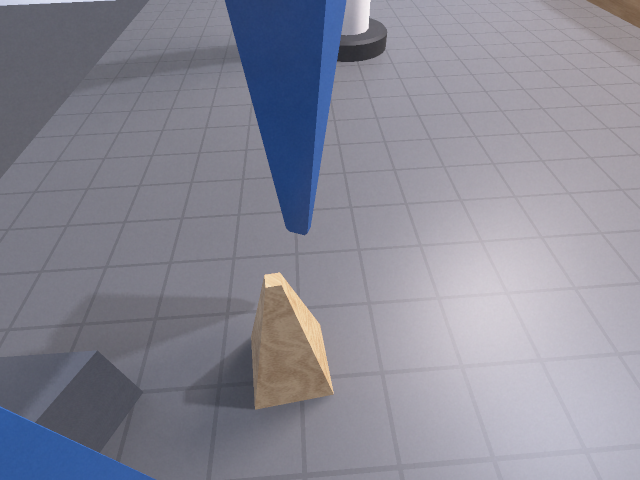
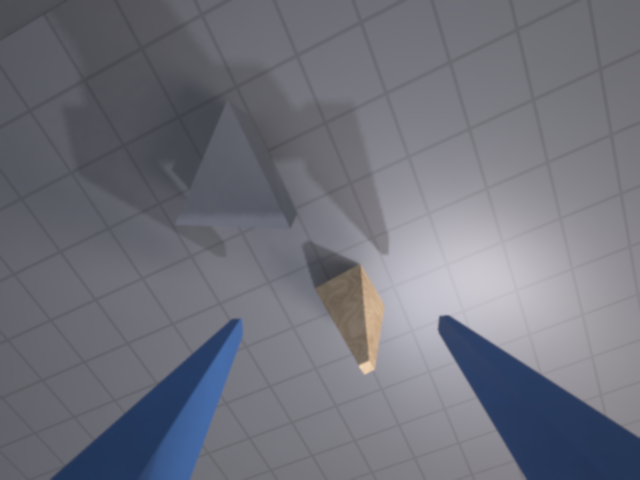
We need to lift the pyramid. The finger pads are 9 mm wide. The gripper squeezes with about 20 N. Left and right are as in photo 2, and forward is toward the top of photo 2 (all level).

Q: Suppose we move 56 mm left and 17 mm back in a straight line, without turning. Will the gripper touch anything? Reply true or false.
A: true
